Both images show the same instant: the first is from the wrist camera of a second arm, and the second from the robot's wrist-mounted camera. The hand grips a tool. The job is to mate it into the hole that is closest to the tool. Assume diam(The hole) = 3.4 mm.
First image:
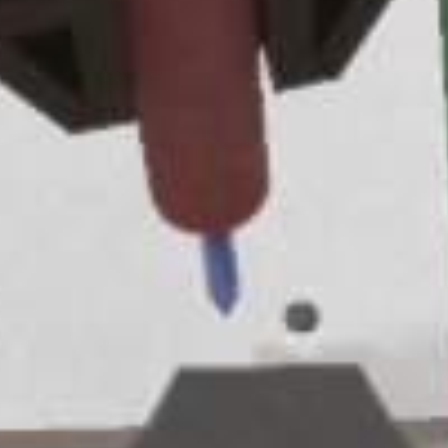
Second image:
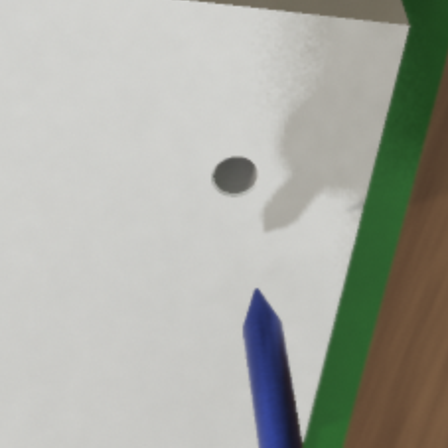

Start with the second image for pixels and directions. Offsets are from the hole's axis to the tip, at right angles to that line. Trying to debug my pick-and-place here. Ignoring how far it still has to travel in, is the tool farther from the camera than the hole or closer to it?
Farther

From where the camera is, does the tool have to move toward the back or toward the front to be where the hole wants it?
front
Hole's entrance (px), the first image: (301, 316)
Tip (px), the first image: (226, 315)
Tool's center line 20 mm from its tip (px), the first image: (212, 202)
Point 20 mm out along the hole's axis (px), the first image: (294, 207)
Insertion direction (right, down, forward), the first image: [0.01, 0.61, 0.79]
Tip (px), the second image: (256, 290)
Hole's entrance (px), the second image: (235, 176)
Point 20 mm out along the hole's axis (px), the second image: (261, 346)
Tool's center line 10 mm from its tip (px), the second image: (270, 377)
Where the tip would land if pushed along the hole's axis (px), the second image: (250, 249)
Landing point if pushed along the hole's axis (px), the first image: (230, 341)
